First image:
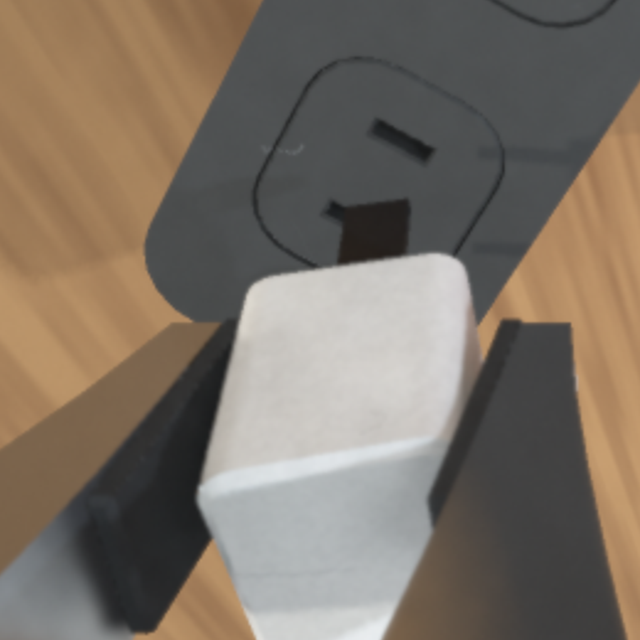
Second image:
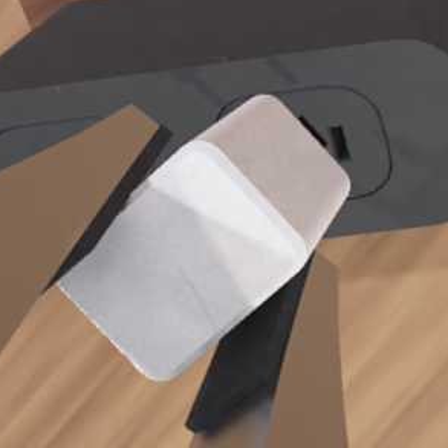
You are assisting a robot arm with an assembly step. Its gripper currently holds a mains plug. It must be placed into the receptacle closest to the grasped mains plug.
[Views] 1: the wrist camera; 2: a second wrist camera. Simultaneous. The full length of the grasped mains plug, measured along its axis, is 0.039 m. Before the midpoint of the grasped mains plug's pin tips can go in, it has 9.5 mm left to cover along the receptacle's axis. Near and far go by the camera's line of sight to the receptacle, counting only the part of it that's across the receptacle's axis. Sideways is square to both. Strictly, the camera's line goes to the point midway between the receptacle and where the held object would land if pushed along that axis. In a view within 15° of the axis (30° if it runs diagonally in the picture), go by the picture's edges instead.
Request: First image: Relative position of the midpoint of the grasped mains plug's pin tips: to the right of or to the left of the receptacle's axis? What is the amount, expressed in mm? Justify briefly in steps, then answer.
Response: Leading end at [389, 250], receptacle at [377, 183]
Gap along the axis ≈ 9.5 mm
Pushed straight in, it lands at [417, 205]
Its miss has a component of 45.8 px right
Scale that way ≈ 8.86 px/mm
Offset = 45.8 / 8.86 = 5.2 mm
So: 5.2 mm right
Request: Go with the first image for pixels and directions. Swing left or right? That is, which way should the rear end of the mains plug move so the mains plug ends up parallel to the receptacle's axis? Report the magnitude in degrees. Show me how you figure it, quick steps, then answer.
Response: Leading end at [389, 250]
30 mm back along its center line: [366, 479]
If it were straight, that would be at [267, 446]
The difference has a component of 102.1 px right
At about 11.84 px/mm, that's 102.1 / 11.84 = 8.6 mm
Its rear end leans asin(8.6 / 30) = 17° that way, so its leading end points left
So: 17 degrees left
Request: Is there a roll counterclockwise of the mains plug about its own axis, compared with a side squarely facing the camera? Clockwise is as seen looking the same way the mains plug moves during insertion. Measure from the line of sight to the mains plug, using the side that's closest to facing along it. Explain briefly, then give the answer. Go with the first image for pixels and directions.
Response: Across its leading end, its midline runs from [359, 254] to [419, 246]
Square to the camera, that would run from [358, 249] to [420, 251]
So it's rolled about 14° counterclockwise
So: yes
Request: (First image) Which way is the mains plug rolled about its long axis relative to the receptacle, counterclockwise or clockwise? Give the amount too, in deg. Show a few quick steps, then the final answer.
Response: Across its leading end, its midline runs from [359, 254] to [419, 246]
Matched to the receptacle, that would run from [361, 242] to [417, 258]
So it's rolled about 33° counterclockwise
So: 33 degrees counterclockwise
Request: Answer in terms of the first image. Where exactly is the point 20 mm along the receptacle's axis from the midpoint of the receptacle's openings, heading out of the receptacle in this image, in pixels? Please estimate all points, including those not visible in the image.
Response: [306, 283]
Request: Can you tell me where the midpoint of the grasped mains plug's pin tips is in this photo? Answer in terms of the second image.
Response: [284, 156]
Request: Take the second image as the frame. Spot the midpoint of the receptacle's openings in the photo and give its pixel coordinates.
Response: [304, 149]
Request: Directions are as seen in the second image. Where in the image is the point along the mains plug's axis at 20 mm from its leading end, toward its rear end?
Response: [237, 203]
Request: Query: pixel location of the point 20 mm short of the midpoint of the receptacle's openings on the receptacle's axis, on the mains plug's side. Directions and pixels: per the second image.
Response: [273, 225]
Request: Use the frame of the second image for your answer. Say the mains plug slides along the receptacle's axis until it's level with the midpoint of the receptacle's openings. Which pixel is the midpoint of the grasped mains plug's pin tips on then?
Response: [298, 124]
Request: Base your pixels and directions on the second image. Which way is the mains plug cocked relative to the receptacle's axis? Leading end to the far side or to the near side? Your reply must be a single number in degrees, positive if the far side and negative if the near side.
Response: 14
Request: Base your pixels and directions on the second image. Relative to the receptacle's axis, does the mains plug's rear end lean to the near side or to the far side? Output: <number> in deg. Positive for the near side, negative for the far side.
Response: 14
